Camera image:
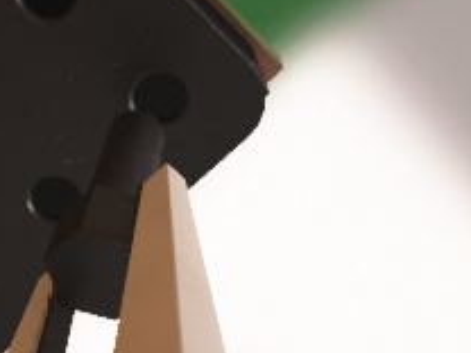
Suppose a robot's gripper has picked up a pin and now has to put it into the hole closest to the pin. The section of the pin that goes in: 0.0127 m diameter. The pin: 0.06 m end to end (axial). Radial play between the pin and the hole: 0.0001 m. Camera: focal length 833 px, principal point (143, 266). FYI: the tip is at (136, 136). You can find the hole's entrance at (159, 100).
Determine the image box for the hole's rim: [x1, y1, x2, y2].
[132, 74, 185, 125]

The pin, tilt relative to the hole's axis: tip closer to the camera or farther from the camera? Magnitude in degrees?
closer, 1 degree

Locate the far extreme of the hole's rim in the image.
(155, 125)

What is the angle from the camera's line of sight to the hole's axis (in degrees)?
20 degrees

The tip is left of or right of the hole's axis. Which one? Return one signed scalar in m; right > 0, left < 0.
-0.0043

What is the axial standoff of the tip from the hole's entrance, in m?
0.0157 m

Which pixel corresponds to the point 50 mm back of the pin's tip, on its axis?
(106, 245)

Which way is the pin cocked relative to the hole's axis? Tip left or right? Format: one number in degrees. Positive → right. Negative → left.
3

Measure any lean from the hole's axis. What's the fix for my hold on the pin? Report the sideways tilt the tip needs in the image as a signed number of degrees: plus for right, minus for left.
-3°

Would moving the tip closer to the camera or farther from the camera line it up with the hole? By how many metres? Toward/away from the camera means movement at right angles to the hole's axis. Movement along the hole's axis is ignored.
closer, 0.0035 m

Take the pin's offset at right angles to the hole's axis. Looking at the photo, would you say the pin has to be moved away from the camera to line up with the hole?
No

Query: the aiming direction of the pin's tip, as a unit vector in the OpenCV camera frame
[0.10, -0.52, 0.85]
